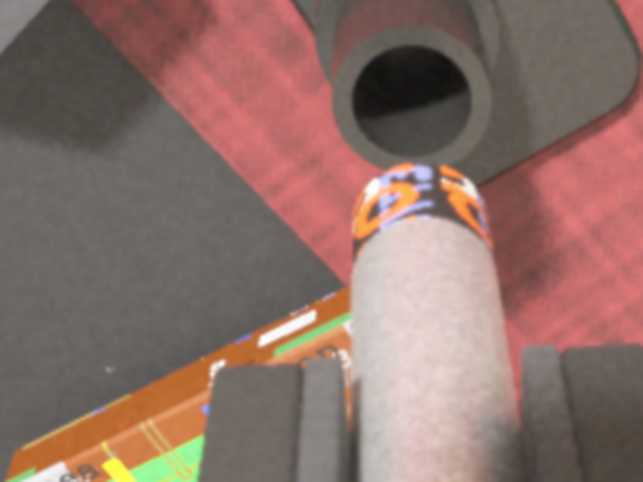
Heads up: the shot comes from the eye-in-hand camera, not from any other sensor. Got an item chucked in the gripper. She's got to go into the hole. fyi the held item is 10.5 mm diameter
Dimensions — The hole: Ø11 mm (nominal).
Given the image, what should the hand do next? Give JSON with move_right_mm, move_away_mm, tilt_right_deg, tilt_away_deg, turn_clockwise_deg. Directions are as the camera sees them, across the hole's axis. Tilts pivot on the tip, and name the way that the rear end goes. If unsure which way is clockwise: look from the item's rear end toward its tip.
{"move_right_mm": 0.0, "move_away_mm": -0.2, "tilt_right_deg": 0, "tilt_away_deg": 0, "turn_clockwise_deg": 0}
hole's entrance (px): (411, 102)
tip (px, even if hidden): (420, 223)
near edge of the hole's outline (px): (407, 44)
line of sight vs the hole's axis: 23°
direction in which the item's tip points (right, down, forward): [-0.10, -0.52, 0.85]
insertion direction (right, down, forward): [-0.10, -0.52, 0.85]
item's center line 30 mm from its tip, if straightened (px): (436, 449)
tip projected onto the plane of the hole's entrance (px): (412, 103)
